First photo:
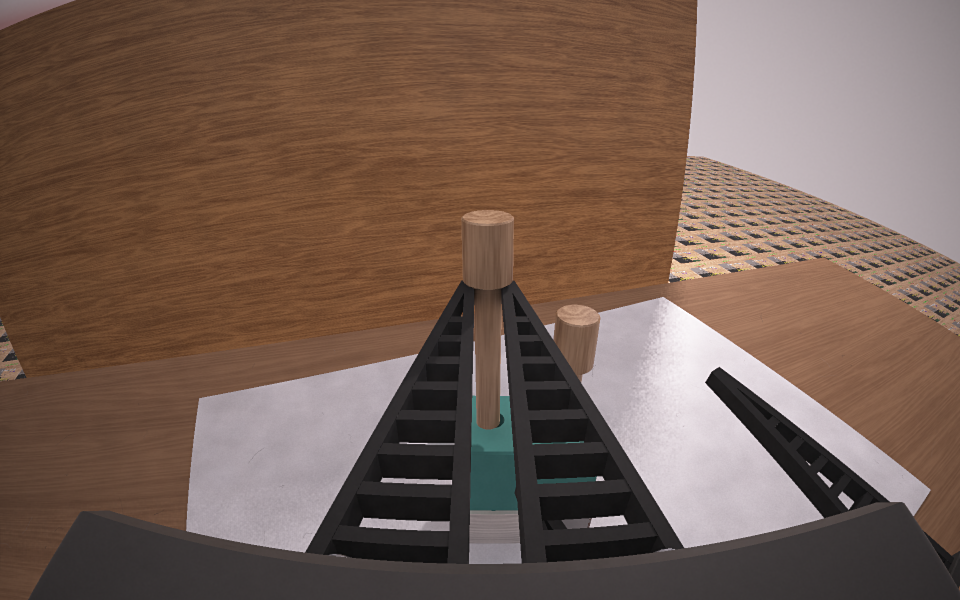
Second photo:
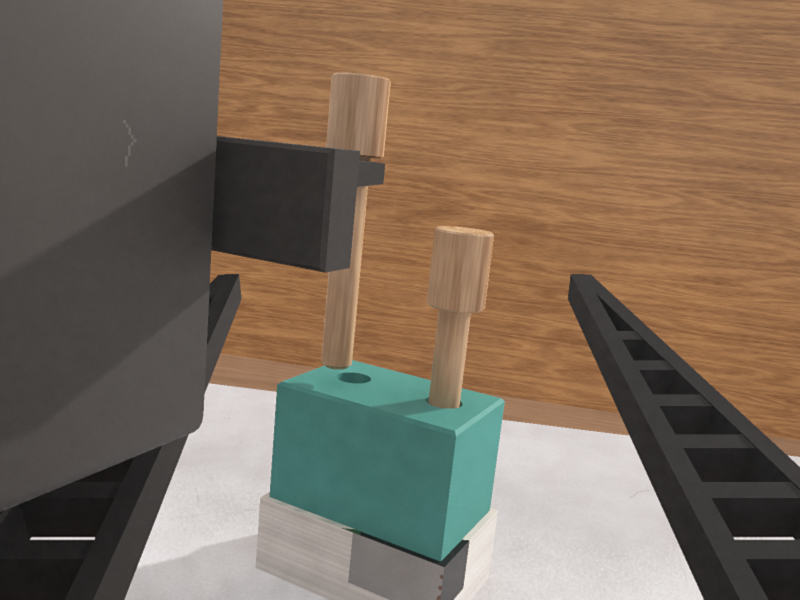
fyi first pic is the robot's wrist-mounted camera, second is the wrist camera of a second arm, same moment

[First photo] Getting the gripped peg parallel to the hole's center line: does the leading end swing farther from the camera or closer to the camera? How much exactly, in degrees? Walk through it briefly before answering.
If it were straight, the gripped peg would be seen about 48° from end-on
It's seen about 49° from end-on
Its back end leans 49 - 48 = 1° farther from the camera, so its leading end points closer to the camera
So: Farther, 1°
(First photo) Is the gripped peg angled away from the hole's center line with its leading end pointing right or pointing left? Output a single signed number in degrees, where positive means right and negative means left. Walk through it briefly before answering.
Leading end at [488, 424]
50 mm back along its center line: [487, 304]
If it were straight, that would be at [489, 305]
The difference has a component of 1.7 px left
At about 3.16 px/mm, that's 1.7 / 3.16 = 0.5 mm
Its back end leans asin(0.5 / 50) = 1° that way, so its leading end points right
So: 1
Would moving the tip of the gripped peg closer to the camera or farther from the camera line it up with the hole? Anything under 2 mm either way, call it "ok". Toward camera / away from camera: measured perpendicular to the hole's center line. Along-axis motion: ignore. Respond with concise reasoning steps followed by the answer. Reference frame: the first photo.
The first photo: leading end at [488, 424], hole at [491, 419]
The second photo: leading end at [336, 366], hole at [353, 377]
Let g be the gap along the axis, d the offset away from the first photo's camera, and s the offset to the right in the first photo
s ≈ -1.2 mm
In the first photo it looks -1.7 mm out along the axis: 0.75 g + 0.67 d = -1.7
In the second photo it looks 2.7 mm out along the axis: 0.95 g + 0.26 d - 0.16 s = 2.7
Solving: g = 4.8 mm, d = -7.9 mm
So: Farther
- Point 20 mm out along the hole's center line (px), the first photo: [492, 379]
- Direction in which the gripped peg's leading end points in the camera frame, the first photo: [0.01, 0.90, 0.44]
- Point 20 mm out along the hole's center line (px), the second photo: [359, 311]
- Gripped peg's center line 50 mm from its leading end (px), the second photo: [351, 187]
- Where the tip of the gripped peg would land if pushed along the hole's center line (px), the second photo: [334, 382]
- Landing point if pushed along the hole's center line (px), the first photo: [487, 433]
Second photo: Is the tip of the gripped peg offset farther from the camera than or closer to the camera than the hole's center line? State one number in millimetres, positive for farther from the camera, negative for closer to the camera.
-6.2
